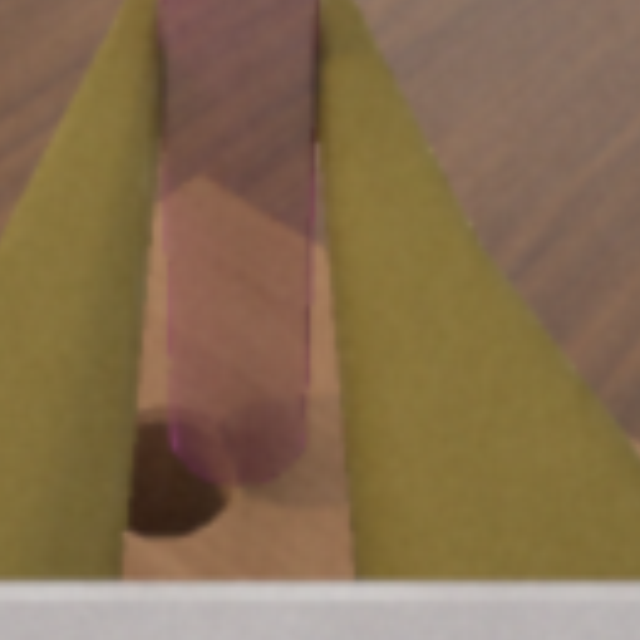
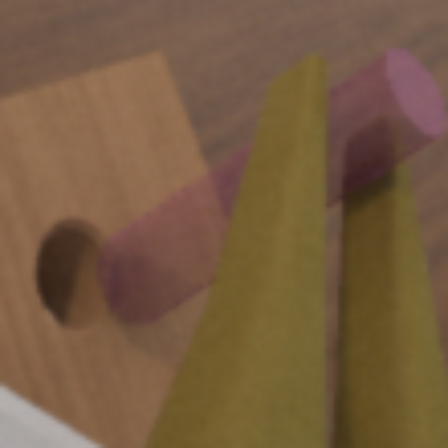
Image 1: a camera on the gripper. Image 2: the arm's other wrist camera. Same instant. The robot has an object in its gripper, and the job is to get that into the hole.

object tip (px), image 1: (238, 440)
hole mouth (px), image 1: (163, 471)
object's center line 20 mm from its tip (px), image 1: (239, 240)
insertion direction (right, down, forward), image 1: [-0.01, 0.82, 0.57]
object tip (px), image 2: (127, 281)
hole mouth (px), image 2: (78, 274)
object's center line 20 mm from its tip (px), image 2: (246, 203)
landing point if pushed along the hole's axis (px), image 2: (117, 286)
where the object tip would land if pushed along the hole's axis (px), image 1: (238, 454)

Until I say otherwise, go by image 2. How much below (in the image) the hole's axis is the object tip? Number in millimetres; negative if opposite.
3

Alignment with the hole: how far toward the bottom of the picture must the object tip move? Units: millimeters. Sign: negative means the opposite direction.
-3

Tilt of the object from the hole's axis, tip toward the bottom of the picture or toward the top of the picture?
down

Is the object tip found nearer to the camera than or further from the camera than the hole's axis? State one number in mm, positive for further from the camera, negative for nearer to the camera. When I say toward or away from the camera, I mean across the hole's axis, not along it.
5

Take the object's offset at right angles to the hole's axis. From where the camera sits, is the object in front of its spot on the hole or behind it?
behind

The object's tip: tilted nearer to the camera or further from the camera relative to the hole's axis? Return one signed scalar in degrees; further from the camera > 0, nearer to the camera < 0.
-5.1

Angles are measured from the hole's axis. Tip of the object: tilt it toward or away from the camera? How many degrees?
Away, 5.1°

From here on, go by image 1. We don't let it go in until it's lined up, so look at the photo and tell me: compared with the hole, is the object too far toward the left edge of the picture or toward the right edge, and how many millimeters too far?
Toward the right edge, 6 mm

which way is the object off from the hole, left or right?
right
